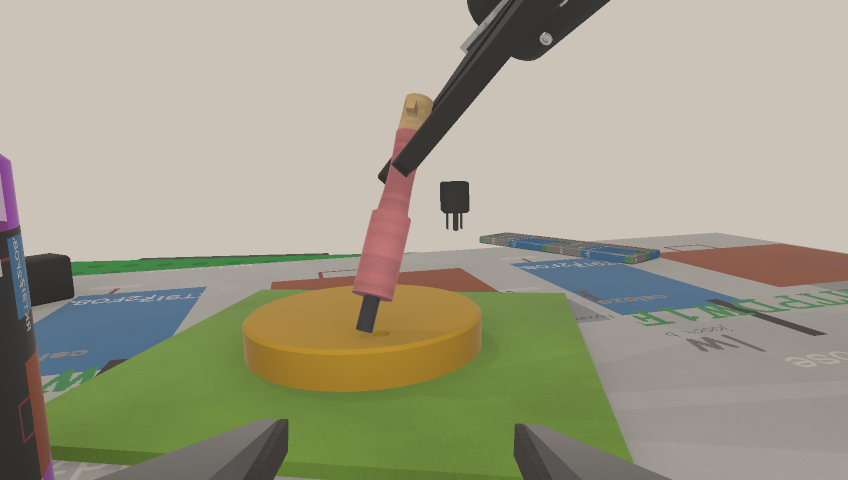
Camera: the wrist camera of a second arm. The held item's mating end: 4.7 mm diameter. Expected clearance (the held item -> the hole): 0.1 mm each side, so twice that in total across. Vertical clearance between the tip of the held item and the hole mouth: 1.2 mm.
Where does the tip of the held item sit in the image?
(363, 331)

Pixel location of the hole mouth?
(381, 333)

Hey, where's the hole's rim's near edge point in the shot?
(381, 336)

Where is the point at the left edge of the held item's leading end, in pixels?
(355, 329)

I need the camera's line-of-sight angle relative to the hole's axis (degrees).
72°

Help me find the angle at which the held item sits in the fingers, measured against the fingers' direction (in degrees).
23°

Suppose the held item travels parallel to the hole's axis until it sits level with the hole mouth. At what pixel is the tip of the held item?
(364, 335)

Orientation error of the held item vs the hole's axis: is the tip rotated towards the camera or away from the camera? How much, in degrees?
towards, 22°

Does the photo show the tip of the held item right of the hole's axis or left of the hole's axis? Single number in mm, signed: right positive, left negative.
-4.7

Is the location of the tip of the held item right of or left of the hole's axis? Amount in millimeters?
left, 4.7 mm

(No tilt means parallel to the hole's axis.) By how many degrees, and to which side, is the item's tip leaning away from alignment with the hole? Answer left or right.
16 degrees, left

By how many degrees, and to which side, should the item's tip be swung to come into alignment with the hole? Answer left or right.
16 degrees, right
